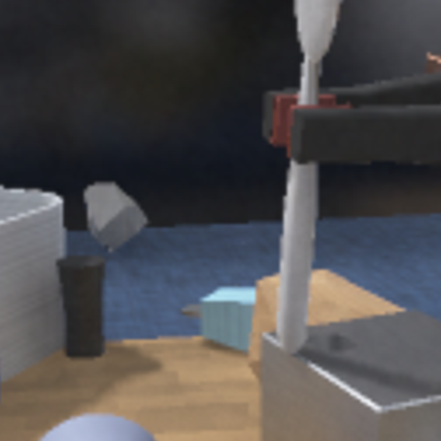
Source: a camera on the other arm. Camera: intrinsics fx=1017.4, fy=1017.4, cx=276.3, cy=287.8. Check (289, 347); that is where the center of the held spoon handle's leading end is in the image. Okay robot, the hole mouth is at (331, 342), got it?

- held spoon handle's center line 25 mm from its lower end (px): (296, 261)
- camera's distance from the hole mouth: 28.0 cm
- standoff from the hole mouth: 0.6 mm
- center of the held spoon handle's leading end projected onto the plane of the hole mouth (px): (289, 350)
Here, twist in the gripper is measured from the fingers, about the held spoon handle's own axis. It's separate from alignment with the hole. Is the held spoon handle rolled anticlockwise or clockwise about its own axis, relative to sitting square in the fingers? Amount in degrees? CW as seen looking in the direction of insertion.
Unclear from this view: probably between 12° clockwise and 29° anticlockwise. A closer look or another angle would help.
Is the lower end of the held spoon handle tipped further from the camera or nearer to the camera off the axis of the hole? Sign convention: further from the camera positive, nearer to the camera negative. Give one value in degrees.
7
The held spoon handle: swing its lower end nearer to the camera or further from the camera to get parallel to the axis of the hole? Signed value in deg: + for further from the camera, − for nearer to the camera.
-7
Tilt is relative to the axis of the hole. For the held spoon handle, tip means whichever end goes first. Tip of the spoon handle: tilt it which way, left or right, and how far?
3° to the right
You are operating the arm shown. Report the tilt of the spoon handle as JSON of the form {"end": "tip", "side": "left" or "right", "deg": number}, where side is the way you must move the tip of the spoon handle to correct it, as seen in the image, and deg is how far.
{"end": "tip", "side": "right", "deg": 3}
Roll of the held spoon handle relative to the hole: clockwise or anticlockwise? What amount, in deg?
Can't tell exactly from this view: somewhere between 44° clockwise and 3° clockwise. I'd look again from closer, or from another side.
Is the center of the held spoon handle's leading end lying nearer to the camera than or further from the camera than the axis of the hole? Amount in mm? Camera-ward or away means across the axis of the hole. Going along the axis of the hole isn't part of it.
Hard to tell from this view: probably between 16.0 mm nearer and 3.0 mm nearer. I'd look again from closer, or from another side.
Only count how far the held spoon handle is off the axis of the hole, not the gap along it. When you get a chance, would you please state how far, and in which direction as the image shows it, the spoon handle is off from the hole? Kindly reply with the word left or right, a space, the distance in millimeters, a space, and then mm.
left 11.3 mm
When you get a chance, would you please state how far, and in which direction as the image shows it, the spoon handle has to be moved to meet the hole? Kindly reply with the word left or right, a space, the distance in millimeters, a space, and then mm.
right 11.3 mm
